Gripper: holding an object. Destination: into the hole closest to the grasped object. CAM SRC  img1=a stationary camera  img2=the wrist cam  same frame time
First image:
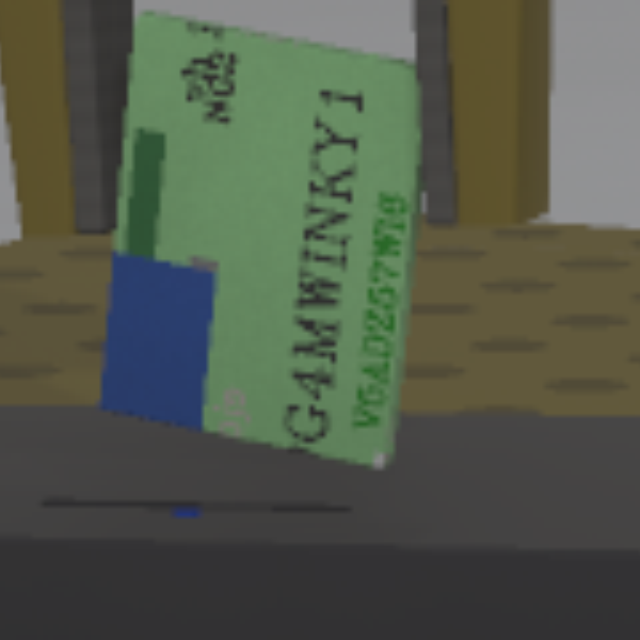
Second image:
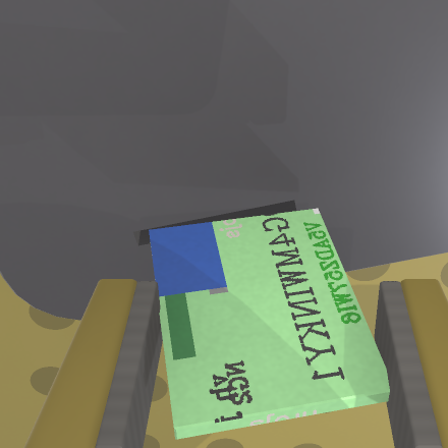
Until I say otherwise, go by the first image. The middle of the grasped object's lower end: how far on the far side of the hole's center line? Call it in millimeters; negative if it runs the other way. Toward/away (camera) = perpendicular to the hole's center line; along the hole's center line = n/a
2.1
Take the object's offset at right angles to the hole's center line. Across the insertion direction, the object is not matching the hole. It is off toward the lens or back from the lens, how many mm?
Back from the lens, 2.1 mm.
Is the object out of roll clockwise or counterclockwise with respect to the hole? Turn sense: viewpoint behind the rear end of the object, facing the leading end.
clockwise
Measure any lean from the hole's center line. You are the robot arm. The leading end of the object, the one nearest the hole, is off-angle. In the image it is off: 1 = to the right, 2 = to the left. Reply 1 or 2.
2
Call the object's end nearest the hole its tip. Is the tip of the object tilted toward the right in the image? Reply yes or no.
no
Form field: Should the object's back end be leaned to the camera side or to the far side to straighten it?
The back end should be leaned 8° to the far side.
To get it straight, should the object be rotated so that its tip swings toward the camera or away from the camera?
Toward the camera
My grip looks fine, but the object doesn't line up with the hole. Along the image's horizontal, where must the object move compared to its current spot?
To the left of it.
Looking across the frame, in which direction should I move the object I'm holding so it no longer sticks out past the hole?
To the left.
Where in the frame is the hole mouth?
(195, 505)
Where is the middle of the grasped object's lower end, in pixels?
(244, 436)
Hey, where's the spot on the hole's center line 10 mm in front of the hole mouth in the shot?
(193, 379)
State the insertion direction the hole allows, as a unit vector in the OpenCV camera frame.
[0.00, 0.97, 0.24]
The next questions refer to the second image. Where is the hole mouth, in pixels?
(215, 223)
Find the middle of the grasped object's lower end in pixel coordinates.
(235, 223)
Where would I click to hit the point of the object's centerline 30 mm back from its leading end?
(283, 399)
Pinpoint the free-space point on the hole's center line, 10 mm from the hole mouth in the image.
(215, 265)
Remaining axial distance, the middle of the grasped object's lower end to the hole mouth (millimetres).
5.1 mm
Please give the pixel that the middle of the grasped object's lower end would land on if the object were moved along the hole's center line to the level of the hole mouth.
(234, 203)
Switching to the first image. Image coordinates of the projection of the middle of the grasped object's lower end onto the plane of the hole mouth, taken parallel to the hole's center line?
(245, 500)
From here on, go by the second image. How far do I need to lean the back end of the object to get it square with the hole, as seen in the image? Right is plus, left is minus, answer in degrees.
-9°
